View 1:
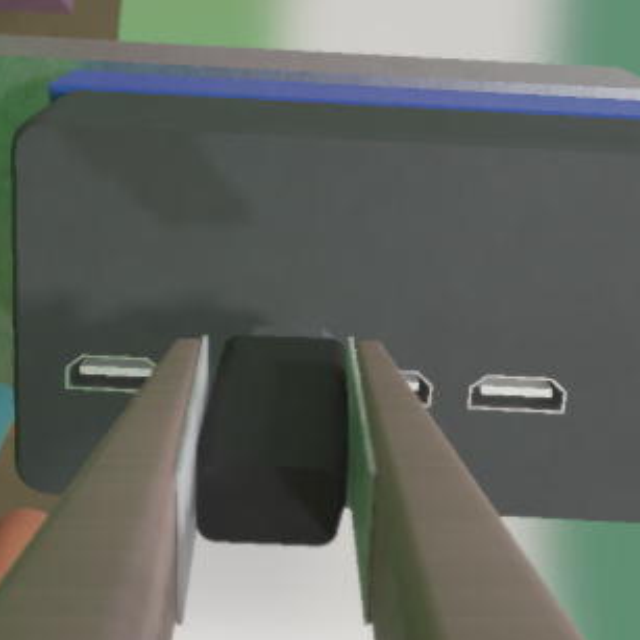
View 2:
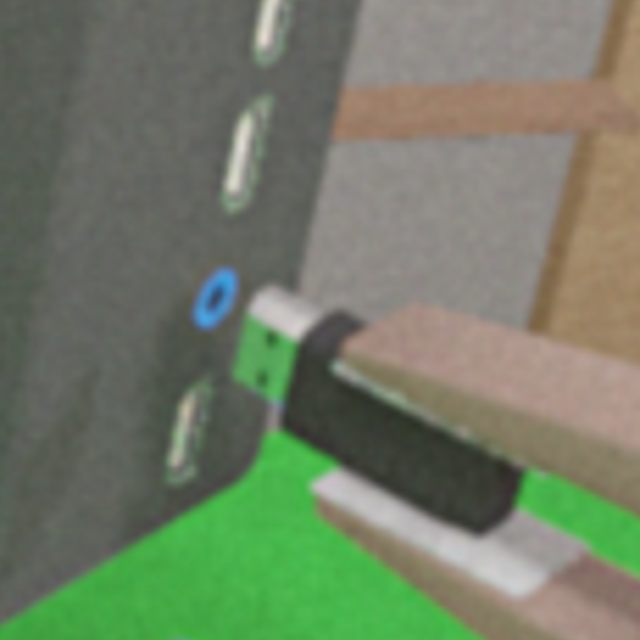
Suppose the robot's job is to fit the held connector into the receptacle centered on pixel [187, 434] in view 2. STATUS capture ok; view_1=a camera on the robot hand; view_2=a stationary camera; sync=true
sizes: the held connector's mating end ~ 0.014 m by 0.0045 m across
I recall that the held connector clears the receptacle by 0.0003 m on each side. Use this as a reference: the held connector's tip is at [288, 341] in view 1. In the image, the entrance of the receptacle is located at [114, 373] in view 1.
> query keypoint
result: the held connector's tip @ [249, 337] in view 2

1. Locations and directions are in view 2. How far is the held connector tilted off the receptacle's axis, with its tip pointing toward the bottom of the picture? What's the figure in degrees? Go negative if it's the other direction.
-1.1
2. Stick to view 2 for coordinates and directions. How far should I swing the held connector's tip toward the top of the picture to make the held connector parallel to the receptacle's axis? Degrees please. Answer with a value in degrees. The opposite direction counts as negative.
-1.1
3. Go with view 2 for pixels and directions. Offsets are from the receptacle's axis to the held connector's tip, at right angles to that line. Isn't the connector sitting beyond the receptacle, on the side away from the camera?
No
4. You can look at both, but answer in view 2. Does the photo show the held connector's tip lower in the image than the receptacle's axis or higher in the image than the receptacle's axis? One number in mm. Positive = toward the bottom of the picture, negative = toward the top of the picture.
-15.0
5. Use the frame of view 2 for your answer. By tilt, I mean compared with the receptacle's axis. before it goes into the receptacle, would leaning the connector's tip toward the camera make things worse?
yes
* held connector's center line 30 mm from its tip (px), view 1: [273, 454]
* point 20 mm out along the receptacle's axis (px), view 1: [86, 438]
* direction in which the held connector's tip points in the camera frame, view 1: [0.03, -0.23, 0.97]
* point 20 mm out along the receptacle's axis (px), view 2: [306, 500]
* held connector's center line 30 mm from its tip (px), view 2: [444, 446]
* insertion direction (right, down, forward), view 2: [-0.74, -0.45, 0.50]
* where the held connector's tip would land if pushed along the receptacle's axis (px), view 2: [164, 291]
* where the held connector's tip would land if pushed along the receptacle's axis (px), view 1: [290, 304]
